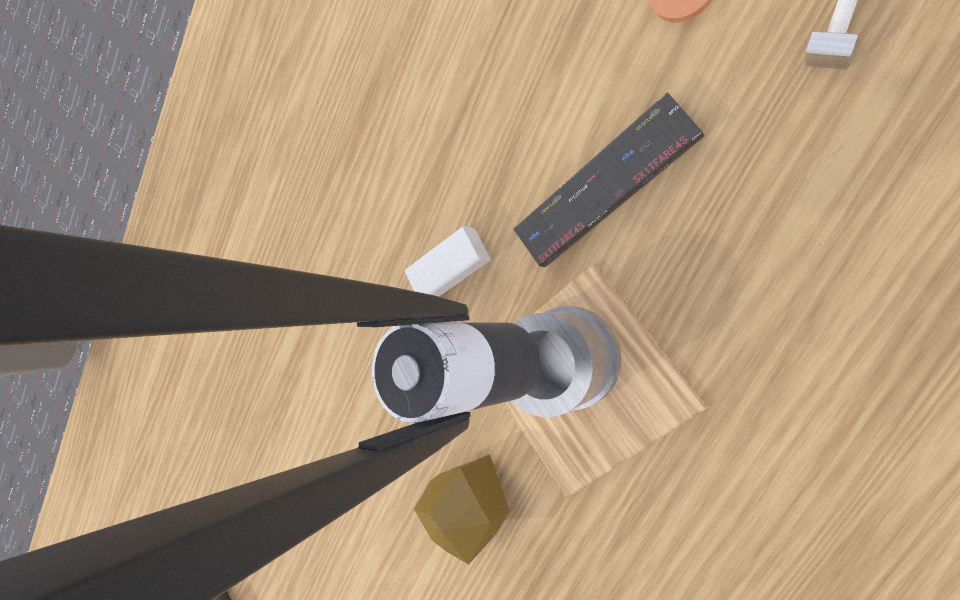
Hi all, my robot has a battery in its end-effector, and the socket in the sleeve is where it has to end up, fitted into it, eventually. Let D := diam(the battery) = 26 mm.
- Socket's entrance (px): (541, 365)
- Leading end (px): (505, 361)
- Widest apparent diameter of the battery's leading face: 78 px
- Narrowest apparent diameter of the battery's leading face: 67 px
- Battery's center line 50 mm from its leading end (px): (407, 372)
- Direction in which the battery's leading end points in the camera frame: [0.55, 0.03, 0.83]
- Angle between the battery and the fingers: 5°
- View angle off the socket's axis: 24°
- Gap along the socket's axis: 33.7 mm
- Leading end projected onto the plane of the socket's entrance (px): (544, 352)
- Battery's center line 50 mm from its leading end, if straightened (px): (418, 381)
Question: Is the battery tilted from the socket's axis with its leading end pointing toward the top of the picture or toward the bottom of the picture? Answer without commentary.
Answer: Down
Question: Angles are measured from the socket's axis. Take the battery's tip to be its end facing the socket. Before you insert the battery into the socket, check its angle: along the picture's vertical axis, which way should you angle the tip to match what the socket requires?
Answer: Up
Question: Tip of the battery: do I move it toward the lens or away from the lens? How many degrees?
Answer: Away from the lens, 3°
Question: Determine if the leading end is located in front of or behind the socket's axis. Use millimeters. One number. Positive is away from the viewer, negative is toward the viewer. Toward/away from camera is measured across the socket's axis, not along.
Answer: -2.5
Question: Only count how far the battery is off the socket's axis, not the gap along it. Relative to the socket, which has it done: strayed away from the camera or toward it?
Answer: toward
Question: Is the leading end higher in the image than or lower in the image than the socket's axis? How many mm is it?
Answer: Higher, 4.4 mm
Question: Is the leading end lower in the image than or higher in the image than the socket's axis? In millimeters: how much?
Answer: Higher, 4.4 mm
